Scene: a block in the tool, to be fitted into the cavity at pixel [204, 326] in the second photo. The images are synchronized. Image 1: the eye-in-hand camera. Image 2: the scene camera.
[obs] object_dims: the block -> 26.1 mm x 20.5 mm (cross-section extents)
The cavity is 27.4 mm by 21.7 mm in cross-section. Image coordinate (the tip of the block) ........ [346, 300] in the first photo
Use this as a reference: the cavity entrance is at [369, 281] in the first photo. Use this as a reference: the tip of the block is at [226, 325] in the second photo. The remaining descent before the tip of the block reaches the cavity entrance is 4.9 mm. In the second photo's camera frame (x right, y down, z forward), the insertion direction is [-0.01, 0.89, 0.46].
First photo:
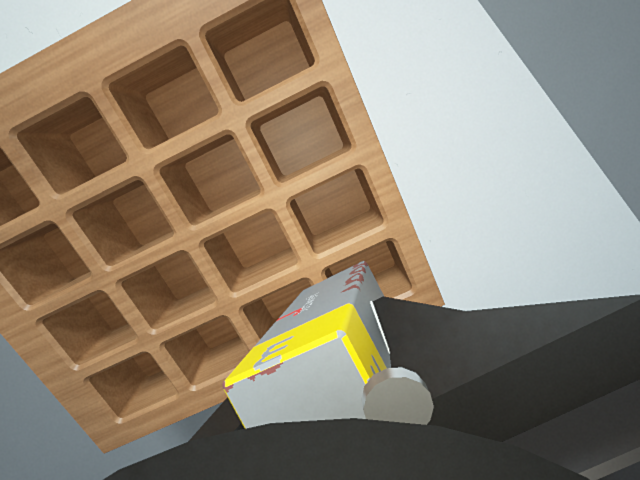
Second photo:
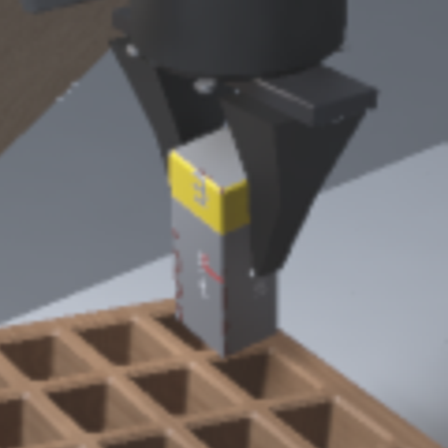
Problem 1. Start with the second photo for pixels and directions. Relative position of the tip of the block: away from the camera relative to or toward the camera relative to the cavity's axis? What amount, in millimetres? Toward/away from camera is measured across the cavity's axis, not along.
Toward, 8.1 mm

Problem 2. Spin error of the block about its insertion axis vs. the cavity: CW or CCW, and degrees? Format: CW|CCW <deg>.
CCW 3.8

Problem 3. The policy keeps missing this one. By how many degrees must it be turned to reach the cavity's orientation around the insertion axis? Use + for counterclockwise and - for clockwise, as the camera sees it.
-3.8°

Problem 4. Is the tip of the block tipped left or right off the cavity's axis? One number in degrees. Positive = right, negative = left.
6.0

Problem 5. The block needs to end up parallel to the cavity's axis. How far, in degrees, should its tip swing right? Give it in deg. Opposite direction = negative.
-6.0

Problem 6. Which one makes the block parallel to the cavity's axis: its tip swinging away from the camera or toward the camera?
Toward
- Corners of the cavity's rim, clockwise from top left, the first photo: [323, 272], [392, 239], [414, 290], [347, 320]
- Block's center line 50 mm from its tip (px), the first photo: [318, 371]
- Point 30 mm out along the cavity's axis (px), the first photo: [389, 323]
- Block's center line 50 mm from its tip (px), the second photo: [224, 195]
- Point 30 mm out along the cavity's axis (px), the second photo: [214, 238]
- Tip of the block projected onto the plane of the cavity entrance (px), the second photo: [224, 339]
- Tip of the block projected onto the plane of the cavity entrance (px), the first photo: [344, 295]
